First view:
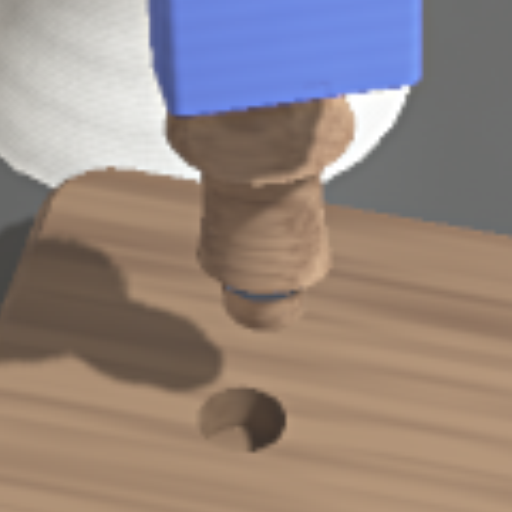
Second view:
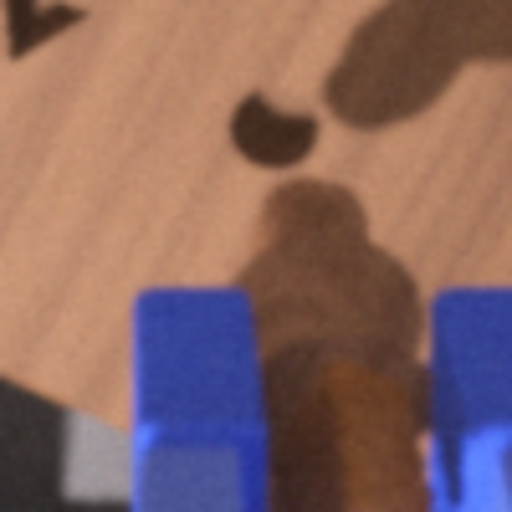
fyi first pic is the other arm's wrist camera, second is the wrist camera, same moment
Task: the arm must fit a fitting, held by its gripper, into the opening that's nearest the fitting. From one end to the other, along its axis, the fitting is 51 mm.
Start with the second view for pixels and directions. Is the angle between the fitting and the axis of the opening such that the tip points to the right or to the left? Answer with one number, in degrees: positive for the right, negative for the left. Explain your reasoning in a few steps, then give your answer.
Tip at [303, 214]
30 mm back along its center line: [337, 410]
If it were straight, that would be at [294, 413]
The difference has a component of 42.0 px to the right
At about 14.61 px/mm, that's 42.0 / 14.61 = 2.9 mm
Its tail end leans asin(2.9 / 30) = 6° that way, so its tip points to the left
Answer: -6

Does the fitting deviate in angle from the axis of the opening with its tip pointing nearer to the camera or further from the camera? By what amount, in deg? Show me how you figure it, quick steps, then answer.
If it were straight, the fitting would be seen about 27° from end-on
It's seen about 27° from end-on
Its tail end leans 27 - 27 = 0°
Answer: 0 degrees

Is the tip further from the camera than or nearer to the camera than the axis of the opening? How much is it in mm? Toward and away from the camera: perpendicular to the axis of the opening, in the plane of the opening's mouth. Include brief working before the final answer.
The second view: tip at [303, 214], opening at [274, 129]
The first view: tip at [265, 304], opening at [242, 419]
Let g be the gap along the axis, d the offset away from the second view's camera, and s the offset to the right in the second view
s ≈ 2.8 mm
In the second view it looks 6.6 mm out along the axis: 0.42 g + 0.91 d - 0.01 s = 6.6
In the first view it looks 9.4 mm out along the axis: 0.69 g + 0.13 d + 0.72 s = 9.4
Solving: g = 10.2 mm, d = 2.6 mm
Answer: further, 2.6 mm
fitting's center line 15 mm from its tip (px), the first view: [261, 154]
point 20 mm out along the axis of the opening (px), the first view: [242, 244]
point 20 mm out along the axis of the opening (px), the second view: [266, 241]
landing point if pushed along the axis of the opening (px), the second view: [305, 158]
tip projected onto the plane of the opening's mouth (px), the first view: [264, 392]

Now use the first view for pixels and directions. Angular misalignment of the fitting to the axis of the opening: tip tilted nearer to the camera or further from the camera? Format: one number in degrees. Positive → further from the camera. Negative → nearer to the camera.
-5

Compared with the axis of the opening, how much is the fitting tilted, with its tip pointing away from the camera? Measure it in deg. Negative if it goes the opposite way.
-5
